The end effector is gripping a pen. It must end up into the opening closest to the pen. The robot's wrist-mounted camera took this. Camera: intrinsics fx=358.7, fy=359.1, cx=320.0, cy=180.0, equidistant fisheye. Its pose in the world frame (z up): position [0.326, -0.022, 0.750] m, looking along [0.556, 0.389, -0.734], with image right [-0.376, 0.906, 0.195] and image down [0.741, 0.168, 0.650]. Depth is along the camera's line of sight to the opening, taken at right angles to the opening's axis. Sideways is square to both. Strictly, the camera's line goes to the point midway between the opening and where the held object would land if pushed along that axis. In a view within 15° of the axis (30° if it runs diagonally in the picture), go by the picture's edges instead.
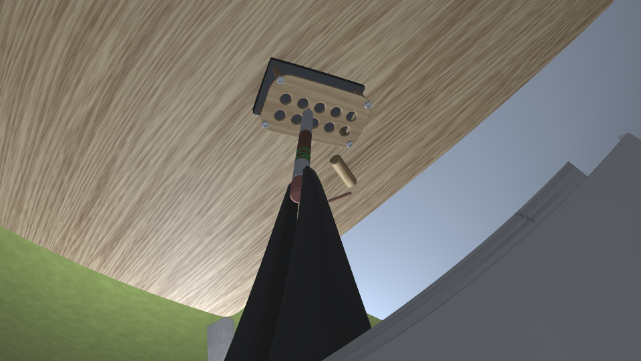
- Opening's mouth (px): (303, 103)
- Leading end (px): (308, 108)
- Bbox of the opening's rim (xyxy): [298, 98, 308, 108]
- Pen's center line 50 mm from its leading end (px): (305, 131)
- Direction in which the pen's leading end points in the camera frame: [0.00, -0.45, 0.89]
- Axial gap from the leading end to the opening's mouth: 12.6 mm
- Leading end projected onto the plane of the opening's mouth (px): (305, 101)
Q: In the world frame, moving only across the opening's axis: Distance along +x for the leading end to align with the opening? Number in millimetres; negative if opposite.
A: 1.9
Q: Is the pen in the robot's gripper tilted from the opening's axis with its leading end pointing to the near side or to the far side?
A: Far side
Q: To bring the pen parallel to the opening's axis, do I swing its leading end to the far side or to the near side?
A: Near side
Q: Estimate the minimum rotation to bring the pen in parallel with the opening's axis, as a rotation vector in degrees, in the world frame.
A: [-16, 4, -1]
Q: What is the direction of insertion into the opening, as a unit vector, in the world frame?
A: [0.09, 0.00, -1.00]
